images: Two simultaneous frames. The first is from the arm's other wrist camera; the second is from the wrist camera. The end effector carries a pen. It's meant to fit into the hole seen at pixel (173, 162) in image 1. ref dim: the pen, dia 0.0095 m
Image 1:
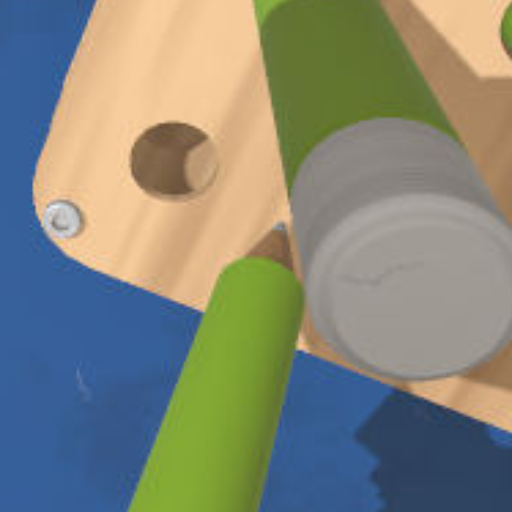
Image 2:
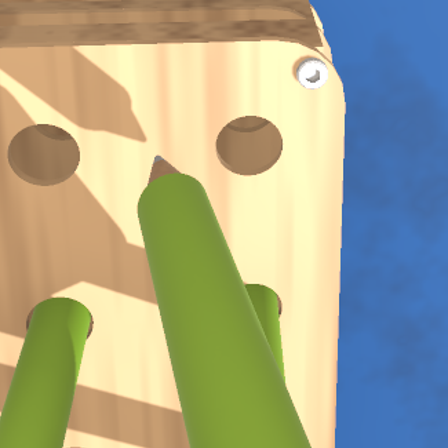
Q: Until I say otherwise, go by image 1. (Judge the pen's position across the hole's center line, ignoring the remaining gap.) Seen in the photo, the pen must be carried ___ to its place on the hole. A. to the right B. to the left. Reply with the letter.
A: B
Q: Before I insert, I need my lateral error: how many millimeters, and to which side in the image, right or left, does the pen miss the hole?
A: 12.4 mm, right
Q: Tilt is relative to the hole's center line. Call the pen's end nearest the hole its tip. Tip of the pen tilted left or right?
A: Right
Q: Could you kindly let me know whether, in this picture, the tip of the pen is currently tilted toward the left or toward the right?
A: The tip is tilted toward the right.
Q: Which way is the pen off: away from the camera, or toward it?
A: away
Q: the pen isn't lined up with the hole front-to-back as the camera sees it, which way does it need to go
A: forward, toward the camera
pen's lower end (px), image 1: x=281, y=224
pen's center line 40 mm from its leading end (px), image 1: x=214, y=443
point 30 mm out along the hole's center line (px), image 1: x=167, y=295
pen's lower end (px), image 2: x=157, y=158
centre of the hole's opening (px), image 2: x=249, y=146
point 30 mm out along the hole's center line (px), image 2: x=257, y=259
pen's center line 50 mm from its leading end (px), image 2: x=221, y=360
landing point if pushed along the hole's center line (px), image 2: x=159, y=146
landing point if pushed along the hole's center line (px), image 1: x=279, y=209
